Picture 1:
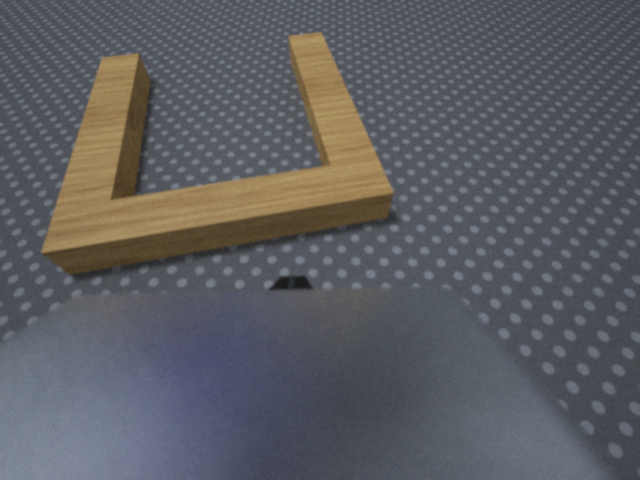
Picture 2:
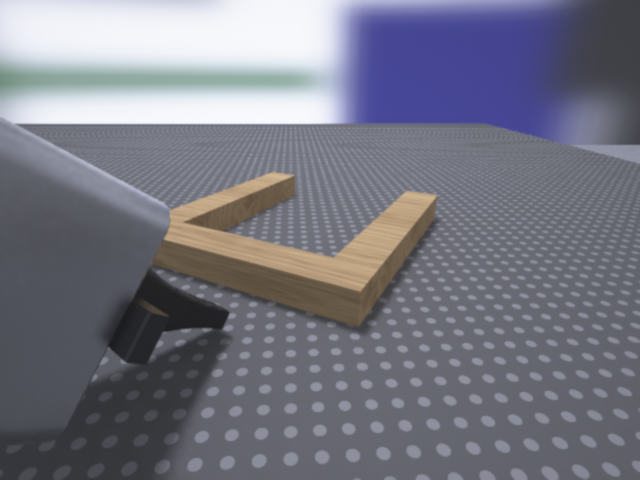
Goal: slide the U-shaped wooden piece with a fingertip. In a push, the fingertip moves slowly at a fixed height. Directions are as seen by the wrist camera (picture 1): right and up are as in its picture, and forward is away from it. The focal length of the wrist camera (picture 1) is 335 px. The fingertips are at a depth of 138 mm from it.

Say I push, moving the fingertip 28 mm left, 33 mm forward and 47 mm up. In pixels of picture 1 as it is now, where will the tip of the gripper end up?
(243, 184)

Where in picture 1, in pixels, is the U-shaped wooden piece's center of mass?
(225, 144)

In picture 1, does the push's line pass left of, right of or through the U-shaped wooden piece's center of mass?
Through it

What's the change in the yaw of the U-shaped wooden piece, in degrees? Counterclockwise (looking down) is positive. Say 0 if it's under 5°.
0

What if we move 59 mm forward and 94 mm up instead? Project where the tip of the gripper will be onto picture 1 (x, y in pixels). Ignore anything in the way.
(301, 112)
